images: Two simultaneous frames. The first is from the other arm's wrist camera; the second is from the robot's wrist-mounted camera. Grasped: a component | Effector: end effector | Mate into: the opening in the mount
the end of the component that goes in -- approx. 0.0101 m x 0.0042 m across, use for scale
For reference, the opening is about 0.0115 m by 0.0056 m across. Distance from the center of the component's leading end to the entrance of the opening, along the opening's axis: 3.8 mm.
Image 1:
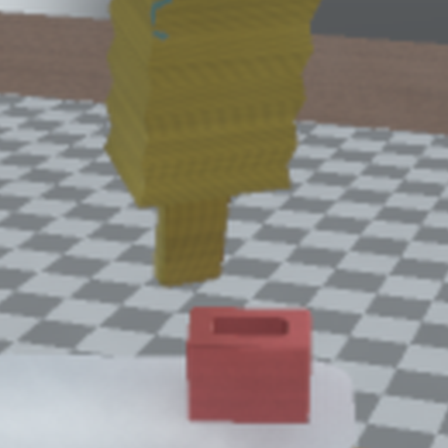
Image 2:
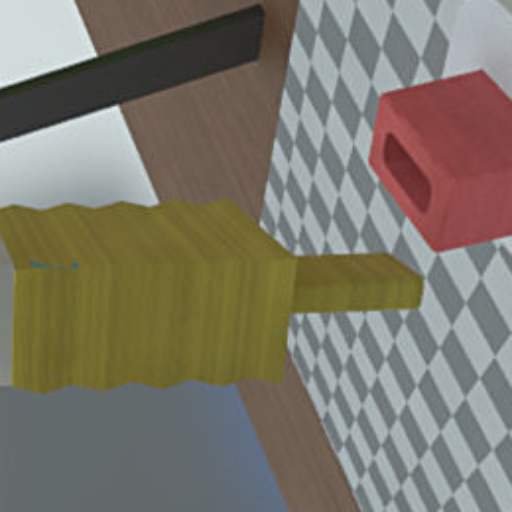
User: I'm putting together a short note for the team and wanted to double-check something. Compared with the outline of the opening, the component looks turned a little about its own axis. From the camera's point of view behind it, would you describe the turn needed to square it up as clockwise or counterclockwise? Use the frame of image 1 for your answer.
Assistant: Clockwise
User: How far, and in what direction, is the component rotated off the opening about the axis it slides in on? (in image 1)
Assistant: 24 degrees counterclockwise
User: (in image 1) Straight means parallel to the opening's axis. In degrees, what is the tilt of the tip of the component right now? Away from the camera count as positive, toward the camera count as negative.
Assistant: +10°
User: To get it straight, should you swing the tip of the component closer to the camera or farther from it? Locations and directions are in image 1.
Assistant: closer
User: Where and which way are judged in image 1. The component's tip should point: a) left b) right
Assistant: b
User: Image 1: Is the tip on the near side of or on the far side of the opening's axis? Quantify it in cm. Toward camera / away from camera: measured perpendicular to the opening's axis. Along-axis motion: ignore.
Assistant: far side, 0.87 cm
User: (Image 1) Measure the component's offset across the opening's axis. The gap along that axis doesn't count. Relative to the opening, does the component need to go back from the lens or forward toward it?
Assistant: Forward toward the lens, 8.7 mm.
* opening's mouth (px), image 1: (249, 326)
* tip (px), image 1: (187, 275)
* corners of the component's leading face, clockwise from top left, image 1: (152, 272), (211, 263), (221, 278), (161, 288)
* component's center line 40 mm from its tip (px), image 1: (210, 24)
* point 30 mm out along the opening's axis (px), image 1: (252, 126)
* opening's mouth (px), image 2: (406, 172)
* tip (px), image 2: (403, 280)
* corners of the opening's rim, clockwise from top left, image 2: (387, 126), (433, 185), (425, 219), (381, 160)
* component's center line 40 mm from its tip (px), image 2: (79, 291)
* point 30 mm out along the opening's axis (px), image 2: (168, 228)
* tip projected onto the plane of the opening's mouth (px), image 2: (433, 272)
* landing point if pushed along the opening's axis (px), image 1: (187, 298)
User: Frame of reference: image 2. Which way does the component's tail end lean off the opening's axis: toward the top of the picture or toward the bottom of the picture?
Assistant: up
